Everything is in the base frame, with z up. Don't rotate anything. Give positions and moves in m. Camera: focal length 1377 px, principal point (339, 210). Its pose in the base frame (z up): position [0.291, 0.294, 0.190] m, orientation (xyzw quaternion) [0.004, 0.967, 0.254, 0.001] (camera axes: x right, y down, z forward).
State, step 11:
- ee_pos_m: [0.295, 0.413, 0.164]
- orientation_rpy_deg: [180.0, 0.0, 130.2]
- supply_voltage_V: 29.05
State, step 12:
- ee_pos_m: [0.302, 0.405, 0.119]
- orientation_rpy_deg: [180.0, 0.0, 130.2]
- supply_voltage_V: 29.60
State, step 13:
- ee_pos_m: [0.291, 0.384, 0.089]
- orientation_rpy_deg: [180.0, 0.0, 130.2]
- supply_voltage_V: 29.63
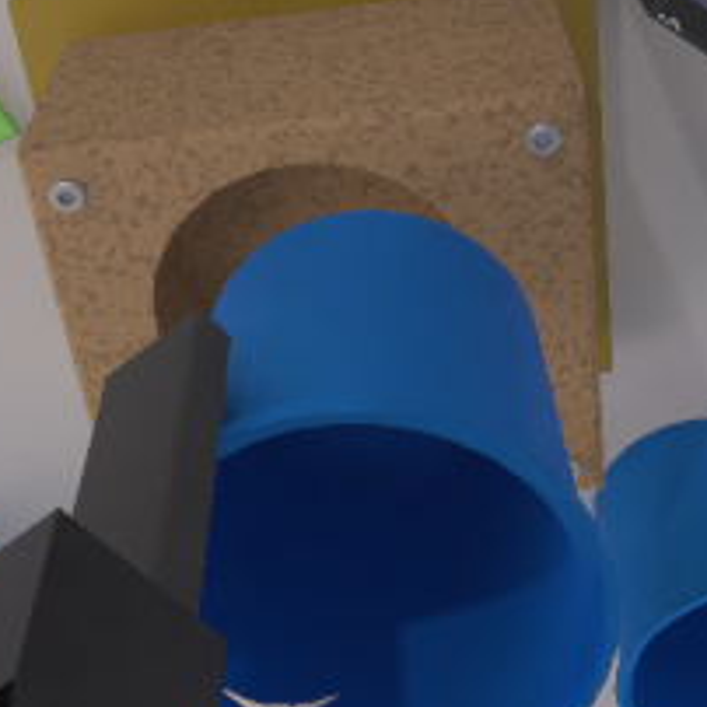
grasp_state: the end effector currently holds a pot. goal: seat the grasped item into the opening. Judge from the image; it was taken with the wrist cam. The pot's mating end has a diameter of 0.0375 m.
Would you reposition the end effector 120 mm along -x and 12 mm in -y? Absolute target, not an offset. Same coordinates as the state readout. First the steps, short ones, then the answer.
Now at [0.291, 0.384, 0.089]
Move by [-0.120, -0.012, 0.000]
x: 0.291 - 0.120 = 0.171
y: 0.384 - 0.012 = 0.372
z: 0.089 + 0.000 = 0.089
So: [0.171, 0.372, 0.089]
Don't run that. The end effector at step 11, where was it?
[0.295, 0.413, 0.164]
